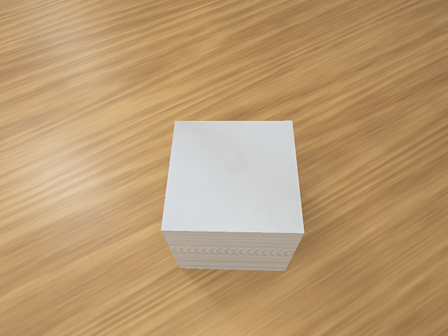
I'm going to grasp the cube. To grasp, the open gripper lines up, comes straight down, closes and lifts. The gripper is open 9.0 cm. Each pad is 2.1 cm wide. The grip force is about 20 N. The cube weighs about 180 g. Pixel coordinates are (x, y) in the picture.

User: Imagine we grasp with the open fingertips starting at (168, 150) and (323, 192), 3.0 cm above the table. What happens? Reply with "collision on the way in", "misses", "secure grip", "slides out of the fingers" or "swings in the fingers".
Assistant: secure grip
